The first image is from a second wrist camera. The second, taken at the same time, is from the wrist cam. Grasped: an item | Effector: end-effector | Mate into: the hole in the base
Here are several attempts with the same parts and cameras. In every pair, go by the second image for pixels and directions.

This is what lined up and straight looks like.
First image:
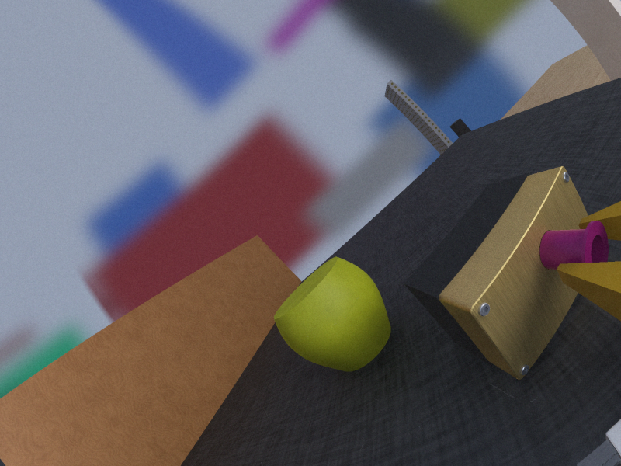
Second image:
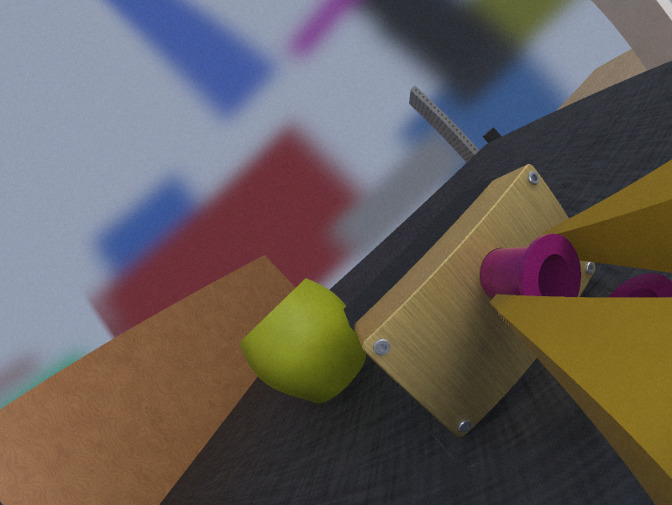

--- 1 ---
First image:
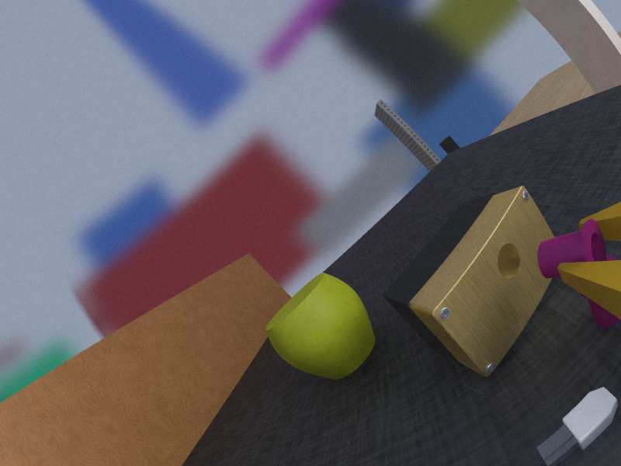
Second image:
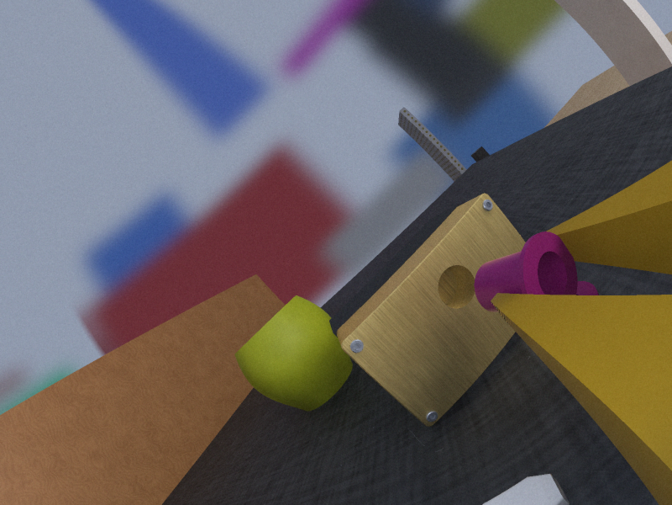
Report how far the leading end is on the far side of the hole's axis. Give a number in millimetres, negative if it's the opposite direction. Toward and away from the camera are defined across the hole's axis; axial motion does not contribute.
1.9
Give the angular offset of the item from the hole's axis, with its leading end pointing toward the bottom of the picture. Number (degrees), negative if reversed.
7
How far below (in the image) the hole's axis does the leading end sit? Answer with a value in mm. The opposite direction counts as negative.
-0.6
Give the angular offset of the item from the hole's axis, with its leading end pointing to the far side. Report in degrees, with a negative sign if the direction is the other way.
-3

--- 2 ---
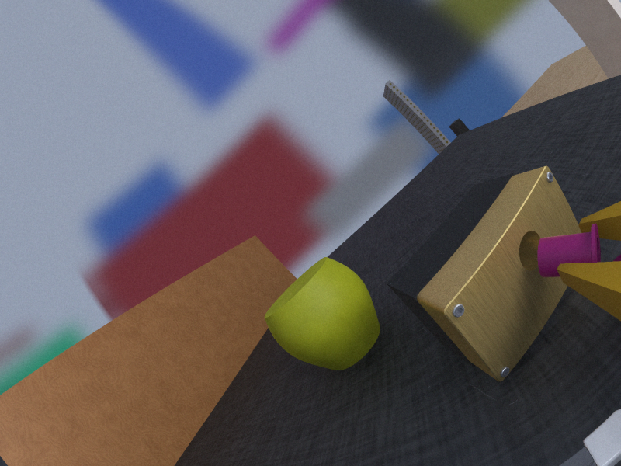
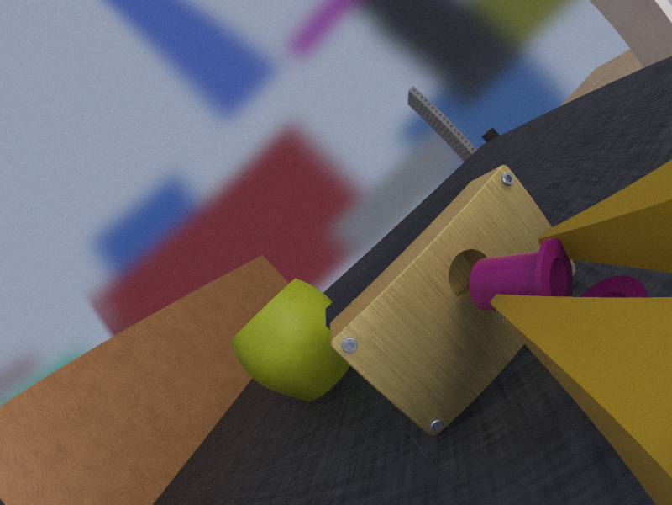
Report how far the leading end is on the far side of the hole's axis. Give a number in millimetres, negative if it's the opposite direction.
3.4
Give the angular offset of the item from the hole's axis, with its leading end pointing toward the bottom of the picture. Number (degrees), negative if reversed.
8
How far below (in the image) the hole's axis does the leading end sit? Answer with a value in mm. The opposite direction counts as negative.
2.7
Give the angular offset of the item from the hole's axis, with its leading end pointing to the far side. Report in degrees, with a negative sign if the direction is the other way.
-20

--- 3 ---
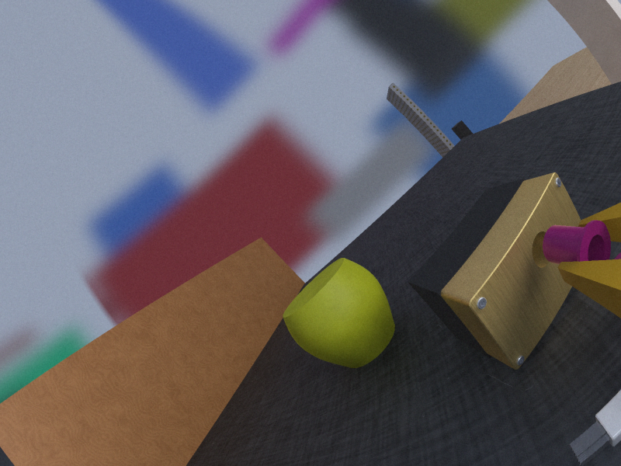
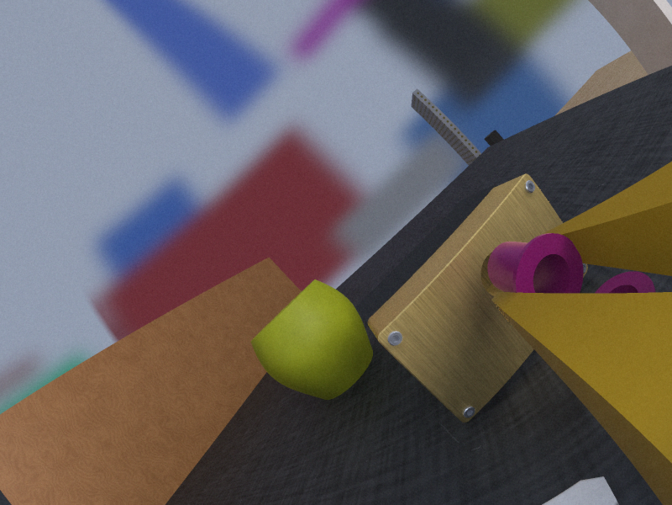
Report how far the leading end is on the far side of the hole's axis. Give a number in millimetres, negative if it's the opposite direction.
-3.6
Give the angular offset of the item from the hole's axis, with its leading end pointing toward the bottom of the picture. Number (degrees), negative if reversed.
-6
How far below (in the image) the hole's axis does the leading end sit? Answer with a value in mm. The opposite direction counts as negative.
-2.9
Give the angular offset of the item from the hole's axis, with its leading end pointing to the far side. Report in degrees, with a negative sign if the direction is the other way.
9
